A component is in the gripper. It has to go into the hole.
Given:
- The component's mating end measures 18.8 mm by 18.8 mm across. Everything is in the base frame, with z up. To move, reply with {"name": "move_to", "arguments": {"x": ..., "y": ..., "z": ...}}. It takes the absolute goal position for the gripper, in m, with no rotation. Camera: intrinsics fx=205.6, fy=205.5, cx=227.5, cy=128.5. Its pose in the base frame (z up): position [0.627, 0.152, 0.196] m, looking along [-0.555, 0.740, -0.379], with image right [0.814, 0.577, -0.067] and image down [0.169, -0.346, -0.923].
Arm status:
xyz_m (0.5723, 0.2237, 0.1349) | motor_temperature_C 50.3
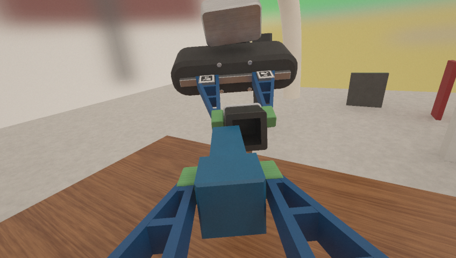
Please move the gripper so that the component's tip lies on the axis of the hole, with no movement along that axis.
{"name": "move_to", "arguments": {"x": 0.5841, "y": 0.2332, "z": 0.1379}}
